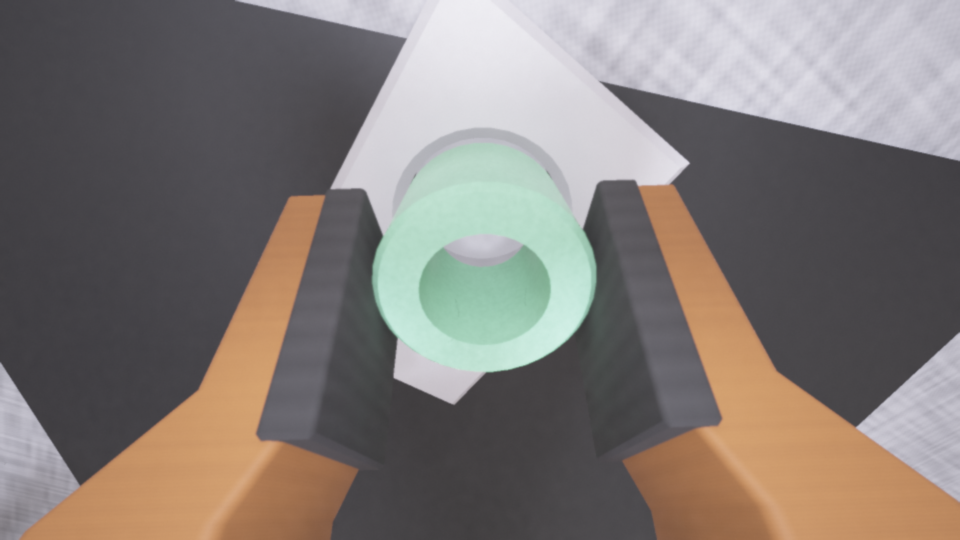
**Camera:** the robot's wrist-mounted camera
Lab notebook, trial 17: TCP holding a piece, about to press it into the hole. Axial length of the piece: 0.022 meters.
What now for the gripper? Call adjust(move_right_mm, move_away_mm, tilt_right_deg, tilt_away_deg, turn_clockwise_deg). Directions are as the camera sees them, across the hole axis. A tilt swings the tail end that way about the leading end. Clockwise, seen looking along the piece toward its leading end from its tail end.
adjust(0.0, 0.1, 0, 1, 0)
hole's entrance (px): [482, 222]
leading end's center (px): [482, 225]
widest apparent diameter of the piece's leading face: 160 px
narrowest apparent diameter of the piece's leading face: 149 px
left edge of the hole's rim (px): [403, 224]
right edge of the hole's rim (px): [561, 219]
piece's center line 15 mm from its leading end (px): [484, 266]
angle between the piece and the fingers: 26°
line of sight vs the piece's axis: 23°
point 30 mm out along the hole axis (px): [485, 324]
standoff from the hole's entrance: 1.8 mm
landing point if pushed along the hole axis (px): [482, 221]
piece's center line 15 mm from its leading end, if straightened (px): [484, 267]
